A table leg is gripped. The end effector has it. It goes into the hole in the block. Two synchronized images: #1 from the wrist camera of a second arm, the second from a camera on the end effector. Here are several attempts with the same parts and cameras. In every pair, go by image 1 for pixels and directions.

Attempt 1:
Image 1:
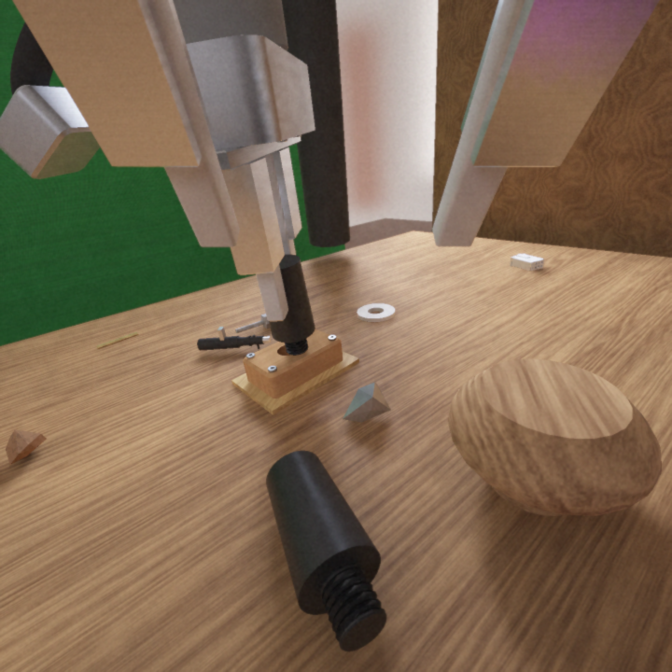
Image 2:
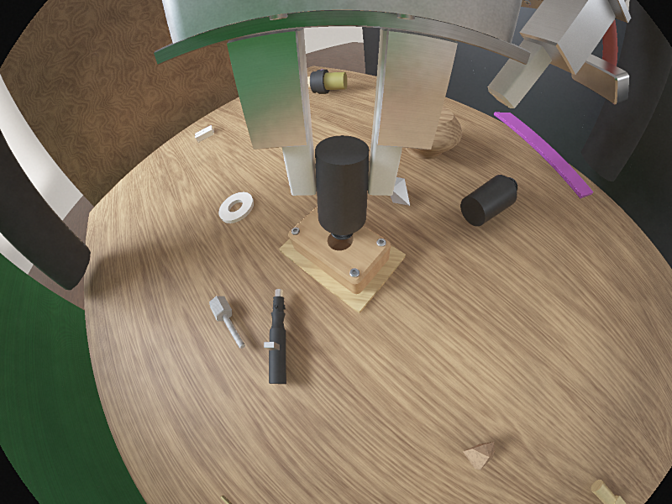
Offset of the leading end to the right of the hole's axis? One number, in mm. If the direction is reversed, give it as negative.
+6
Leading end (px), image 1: (297, 349)

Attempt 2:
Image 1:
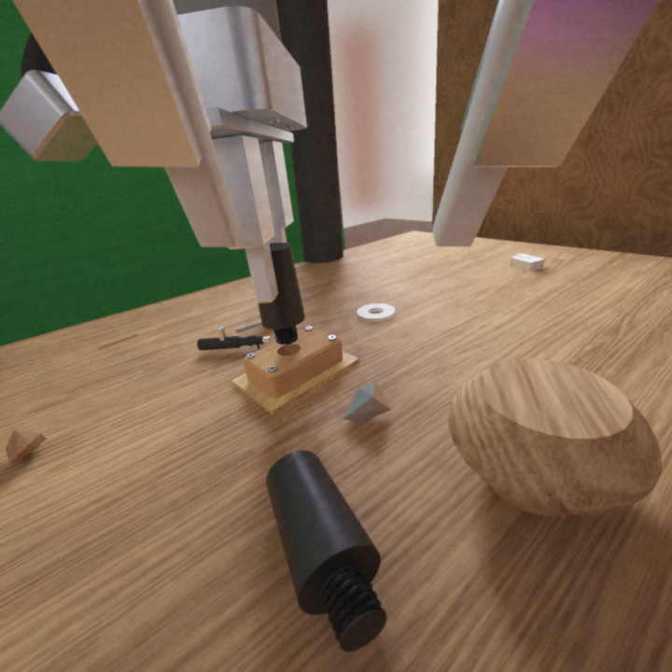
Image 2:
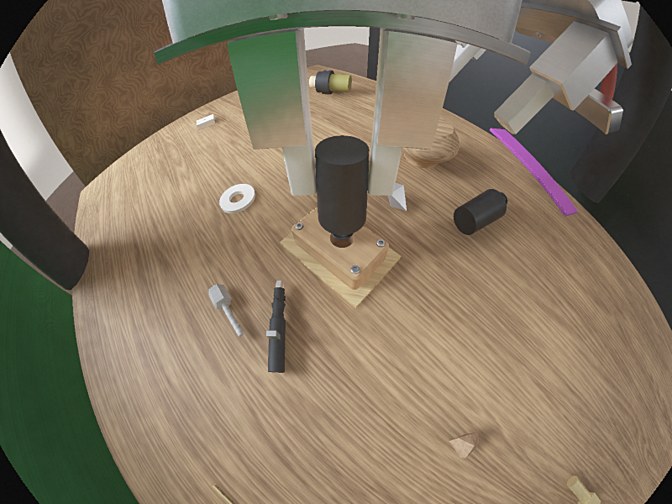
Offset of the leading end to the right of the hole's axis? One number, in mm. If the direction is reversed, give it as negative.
0
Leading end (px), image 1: (287, 339)

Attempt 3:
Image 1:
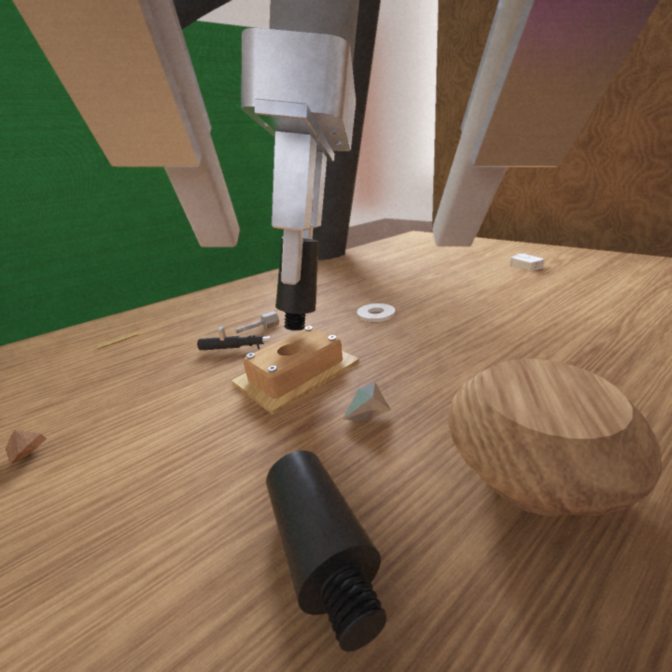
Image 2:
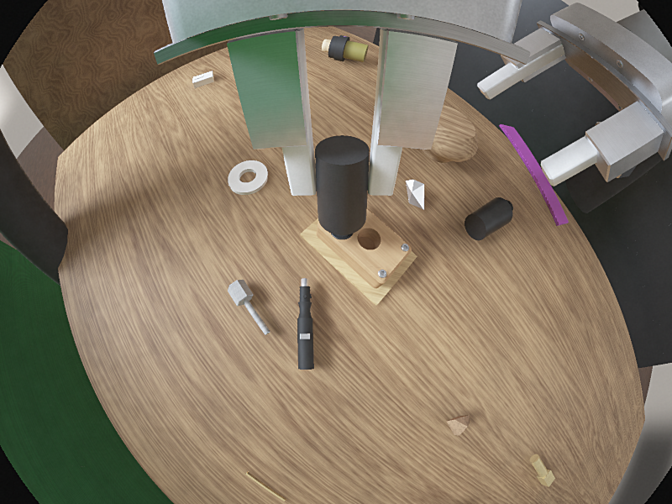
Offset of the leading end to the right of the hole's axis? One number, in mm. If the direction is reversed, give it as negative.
+7
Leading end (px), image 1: (294, 327)

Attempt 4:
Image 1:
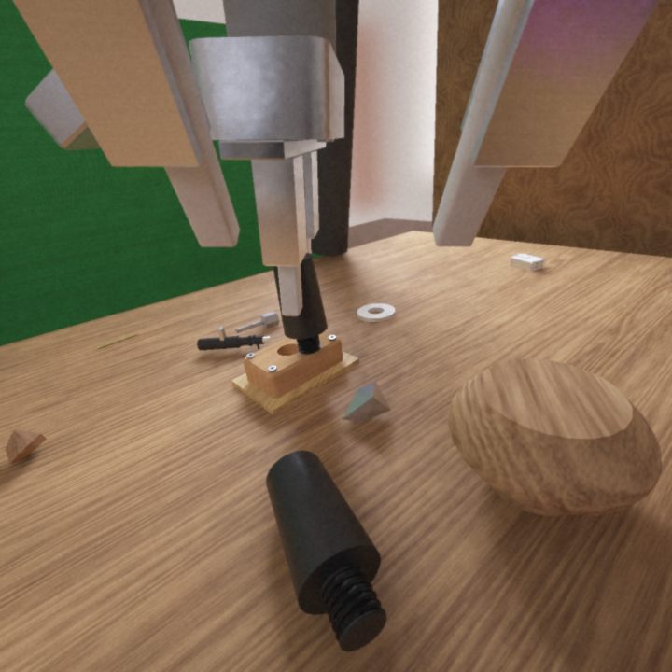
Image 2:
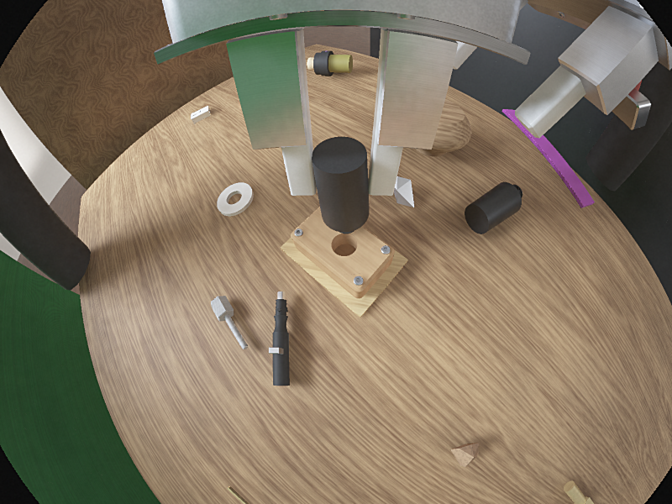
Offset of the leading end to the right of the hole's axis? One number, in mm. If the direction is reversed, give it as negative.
+14
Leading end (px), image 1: (309, 349)

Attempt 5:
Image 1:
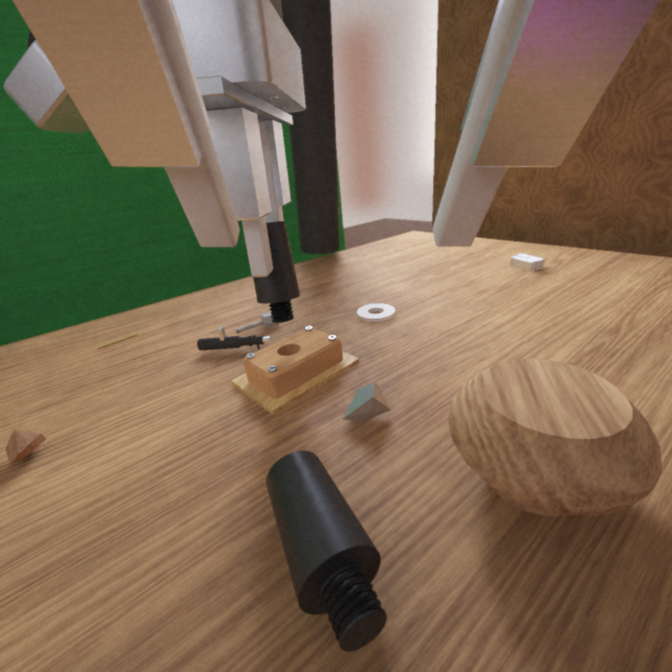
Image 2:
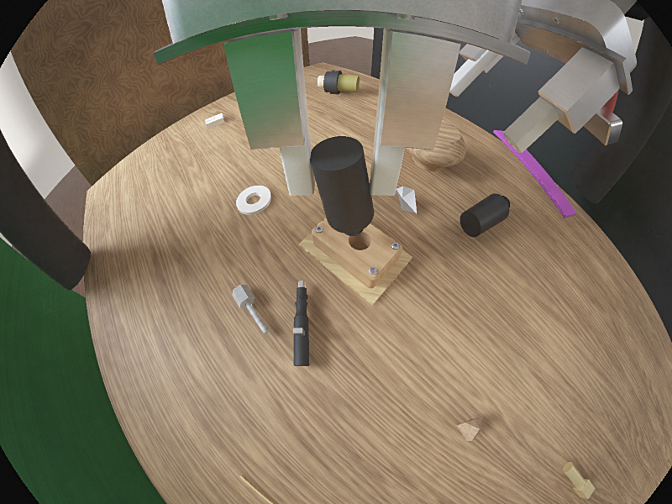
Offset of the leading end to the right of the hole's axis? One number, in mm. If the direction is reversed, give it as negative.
0
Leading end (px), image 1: (283, 320)

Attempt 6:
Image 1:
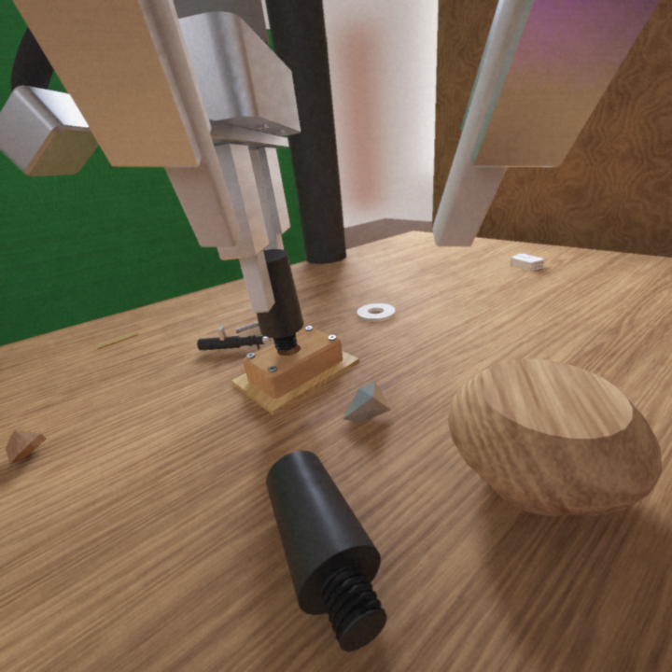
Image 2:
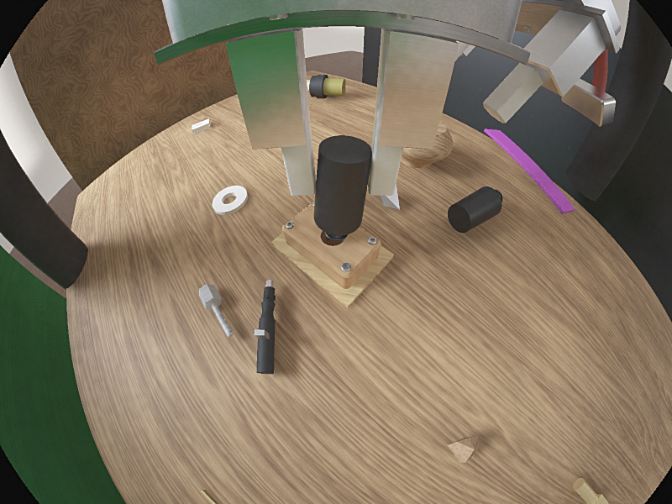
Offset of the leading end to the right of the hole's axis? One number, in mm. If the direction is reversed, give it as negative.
-1
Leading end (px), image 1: (286, 345)
